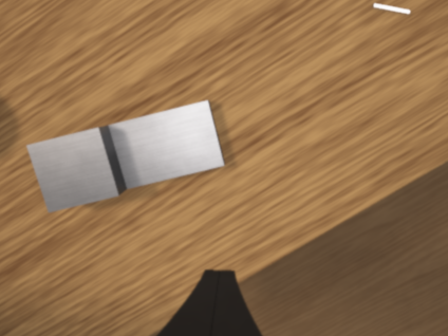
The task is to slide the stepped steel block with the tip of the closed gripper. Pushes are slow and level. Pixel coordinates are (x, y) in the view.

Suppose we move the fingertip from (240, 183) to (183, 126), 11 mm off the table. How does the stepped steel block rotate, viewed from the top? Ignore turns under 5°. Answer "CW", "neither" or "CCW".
CCW
